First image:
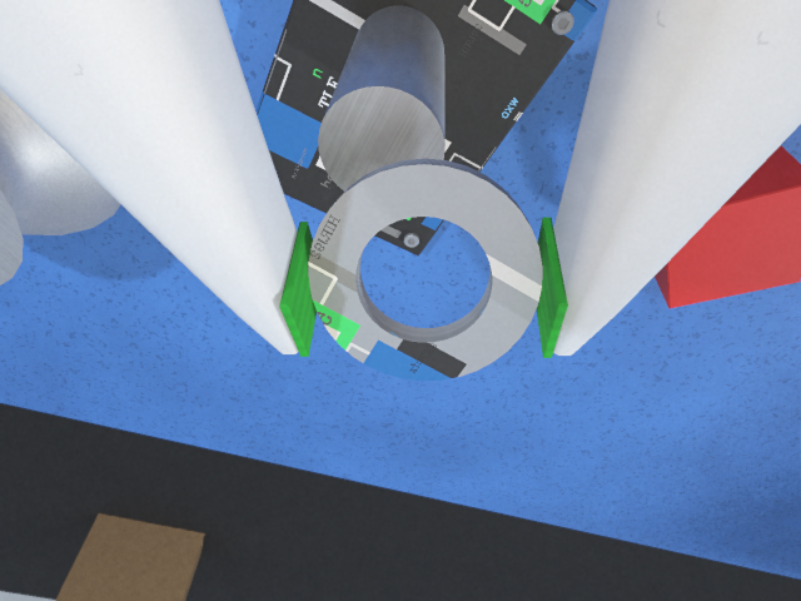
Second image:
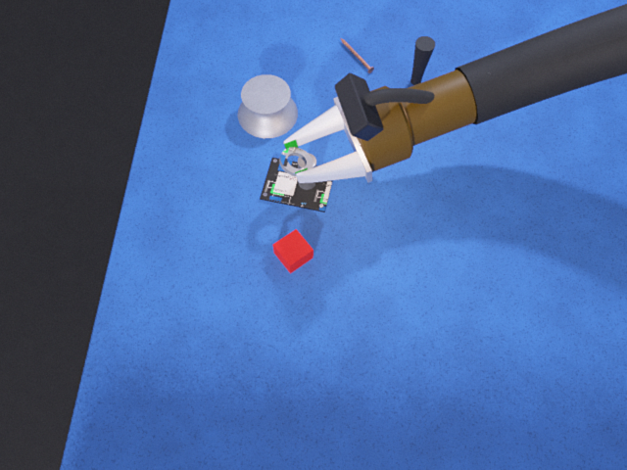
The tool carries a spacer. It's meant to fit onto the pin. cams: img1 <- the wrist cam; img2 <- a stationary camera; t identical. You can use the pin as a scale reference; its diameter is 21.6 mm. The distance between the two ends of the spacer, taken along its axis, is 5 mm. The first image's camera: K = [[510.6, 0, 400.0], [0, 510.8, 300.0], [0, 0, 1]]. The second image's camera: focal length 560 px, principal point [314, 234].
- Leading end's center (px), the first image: [424, 271]
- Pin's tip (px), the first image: [381, 150]
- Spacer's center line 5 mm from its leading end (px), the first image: [423, 282]
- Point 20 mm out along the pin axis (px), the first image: [368, 217]
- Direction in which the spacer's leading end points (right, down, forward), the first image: [0.08, -0.42, 0.90]
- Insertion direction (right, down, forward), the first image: [0.06, -0.69, 0.72]
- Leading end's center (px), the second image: [295, 163]
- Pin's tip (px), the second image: [306, 161]
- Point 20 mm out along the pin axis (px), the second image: [306, 151]
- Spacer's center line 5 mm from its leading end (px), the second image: [297, 160]
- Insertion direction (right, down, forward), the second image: [-0.01, 0.43, 0.90]
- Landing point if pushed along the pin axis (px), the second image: [295, 169]
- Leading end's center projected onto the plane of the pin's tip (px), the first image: [426, 225]
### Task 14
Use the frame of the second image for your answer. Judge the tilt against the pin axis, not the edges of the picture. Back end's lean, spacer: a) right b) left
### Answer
a
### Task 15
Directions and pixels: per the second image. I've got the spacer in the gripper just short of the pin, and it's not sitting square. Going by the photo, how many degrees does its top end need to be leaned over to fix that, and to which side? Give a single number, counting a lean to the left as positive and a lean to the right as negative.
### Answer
17°
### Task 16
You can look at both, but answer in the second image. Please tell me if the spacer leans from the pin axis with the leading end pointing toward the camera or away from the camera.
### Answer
Toward
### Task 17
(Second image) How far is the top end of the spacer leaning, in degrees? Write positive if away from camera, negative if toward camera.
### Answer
+6°
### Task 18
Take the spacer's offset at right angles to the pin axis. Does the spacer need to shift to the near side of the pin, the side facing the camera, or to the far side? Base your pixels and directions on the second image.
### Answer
far
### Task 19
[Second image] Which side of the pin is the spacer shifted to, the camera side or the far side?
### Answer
The camera side, 11.7 mm.
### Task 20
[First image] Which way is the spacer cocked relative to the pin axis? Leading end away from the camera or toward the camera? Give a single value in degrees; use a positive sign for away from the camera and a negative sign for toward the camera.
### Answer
18
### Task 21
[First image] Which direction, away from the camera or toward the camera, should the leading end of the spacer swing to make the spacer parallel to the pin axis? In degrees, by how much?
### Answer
18 degrees toward
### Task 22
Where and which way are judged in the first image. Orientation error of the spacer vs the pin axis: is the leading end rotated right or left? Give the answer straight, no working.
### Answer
Right
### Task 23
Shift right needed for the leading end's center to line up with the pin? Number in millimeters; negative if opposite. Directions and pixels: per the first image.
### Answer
-9.5
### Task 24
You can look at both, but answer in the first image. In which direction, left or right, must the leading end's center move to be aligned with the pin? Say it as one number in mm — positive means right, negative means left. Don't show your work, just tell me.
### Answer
-9.5
